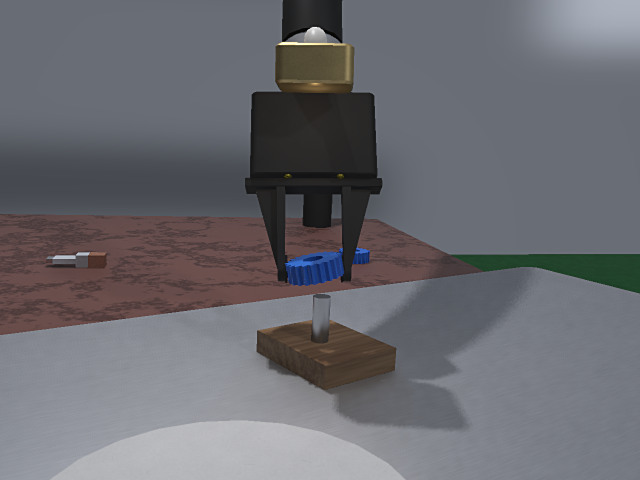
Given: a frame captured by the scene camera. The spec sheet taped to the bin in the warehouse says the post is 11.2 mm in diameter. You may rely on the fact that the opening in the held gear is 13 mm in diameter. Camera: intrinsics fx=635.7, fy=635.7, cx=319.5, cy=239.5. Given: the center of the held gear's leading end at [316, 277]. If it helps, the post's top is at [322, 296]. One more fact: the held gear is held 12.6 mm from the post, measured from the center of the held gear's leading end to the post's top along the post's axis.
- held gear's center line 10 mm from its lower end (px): [313, 262]
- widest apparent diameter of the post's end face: 18 px
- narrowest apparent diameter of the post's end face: 5 px
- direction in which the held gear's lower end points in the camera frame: [0.17, 0.97, 0.18]
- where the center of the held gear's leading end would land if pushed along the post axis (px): [315, 296]
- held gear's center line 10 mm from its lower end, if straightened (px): [317, 261]
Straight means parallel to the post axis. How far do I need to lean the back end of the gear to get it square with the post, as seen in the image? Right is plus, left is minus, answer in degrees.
13°
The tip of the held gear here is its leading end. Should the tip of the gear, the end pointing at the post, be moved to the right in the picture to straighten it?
No
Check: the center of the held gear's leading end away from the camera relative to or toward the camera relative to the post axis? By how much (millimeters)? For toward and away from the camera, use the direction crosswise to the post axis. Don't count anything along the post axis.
Can't tell exactly from this view: probably between 6.0 mm toward and 4.0 mm away. I'd look again from closer, or from another side.
